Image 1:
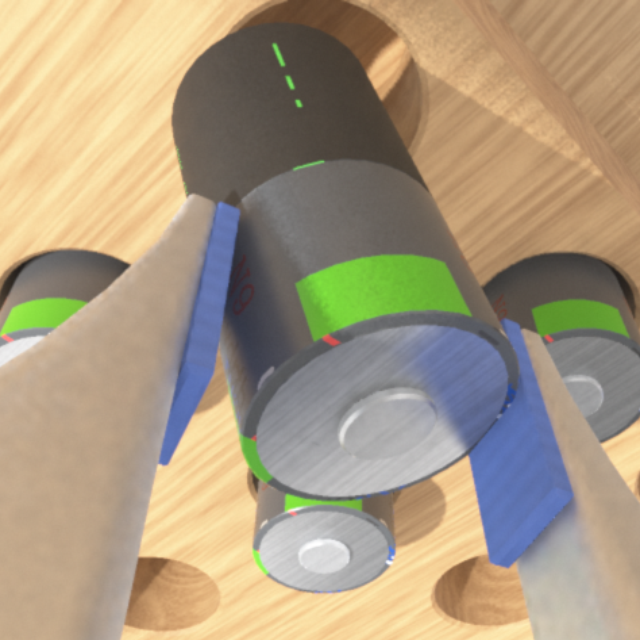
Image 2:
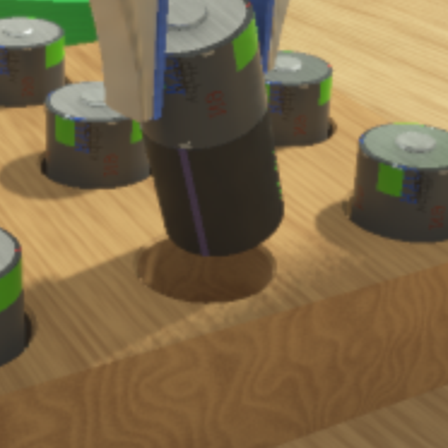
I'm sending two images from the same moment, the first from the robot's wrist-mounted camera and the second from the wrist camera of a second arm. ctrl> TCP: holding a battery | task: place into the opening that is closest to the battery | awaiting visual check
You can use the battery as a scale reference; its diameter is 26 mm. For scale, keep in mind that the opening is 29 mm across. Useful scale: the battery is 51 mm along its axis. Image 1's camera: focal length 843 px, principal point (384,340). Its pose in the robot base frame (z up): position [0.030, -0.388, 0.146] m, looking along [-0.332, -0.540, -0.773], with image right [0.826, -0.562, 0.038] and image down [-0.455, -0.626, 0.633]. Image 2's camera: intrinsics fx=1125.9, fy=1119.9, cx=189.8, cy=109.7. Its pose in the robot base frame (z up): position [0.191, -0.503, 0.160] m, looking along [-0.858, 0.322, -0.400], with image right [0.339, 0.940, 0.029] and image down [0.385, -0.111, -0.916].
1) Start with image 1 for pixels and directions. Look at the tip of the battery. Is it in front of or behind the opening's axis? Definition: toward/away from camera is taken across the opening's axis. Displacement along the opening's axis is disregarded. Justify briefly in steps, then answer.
Image 1: leading end at (274,118), opening at (318,107)
Image 2: leading end at (224,215), opening at (205,263)
Let g be the gap along the axis, d the offset away from image 1's camera, and s the offset to the right in image 1
s ≈ -5.6 mm
In image 1 it looks 1.8 mm out along the axis: 0.41 g + 0.91 d + 0.05 s = 1.8
In image 2 it looks 10.3 mm out along the axis: 0.85 g + 0.19 d - 0.48 s = 10.3
Solving: g = 9.4 mm, d = -1.9 mm
=> In front

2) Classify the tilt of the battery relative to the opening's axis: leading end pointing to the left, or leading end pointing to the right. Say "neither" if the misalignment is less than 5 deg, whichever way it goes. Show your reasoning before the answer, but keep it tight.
Leading end at (274,118)
50 mm back along its center line: (385,419)
If it were straight, that would be at (236,380)
The difference has a component of 154.8 px to the right
At about 11.67 px/mm, that's 154.8 / 11.67 = 13.3 mm
Its back end leans asin(13.3 / 50) = 15° that way, so its leading end points to the left
=> Left

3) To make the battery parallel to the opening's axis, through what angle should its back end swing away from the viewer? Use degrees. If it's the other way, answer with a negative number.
-6
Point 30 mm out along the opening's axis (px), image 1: (312,220)
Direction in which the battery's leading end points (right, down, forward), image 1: [-0.28, -0.71, 0.65]
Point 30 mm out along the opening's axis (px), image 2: (210,136)
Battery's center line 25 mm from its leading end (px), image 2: (205,123)
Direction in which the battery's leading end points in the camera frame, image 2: [0.17, 0.80, 0.57]
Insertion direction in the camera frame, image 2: [-0.03, 0.92, 0.40]
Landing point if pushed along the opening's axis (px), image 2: (222,253)
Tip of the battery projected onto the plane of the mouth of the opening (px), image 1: (279,89)

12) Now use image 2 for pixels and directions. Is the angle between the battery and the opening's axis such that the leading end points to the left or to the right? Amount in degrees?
11 deg right

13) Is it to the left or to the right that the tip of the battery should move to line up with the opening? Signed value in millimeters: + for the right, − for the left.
-3.7

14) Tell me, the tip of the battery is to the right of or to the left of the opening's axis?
Right
